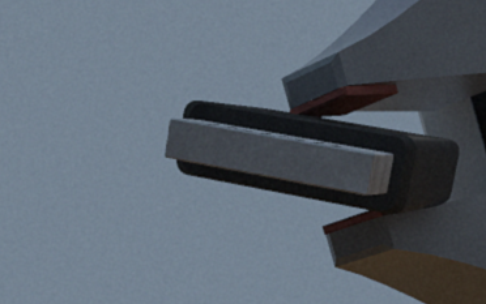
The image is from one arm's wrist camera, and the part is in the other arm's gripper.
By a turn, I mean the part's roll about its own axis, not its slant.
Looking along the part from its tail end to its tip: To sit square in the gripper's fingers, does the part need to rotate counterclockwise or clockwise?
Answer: clockwise

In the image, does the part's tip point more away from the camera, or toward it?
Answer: toward
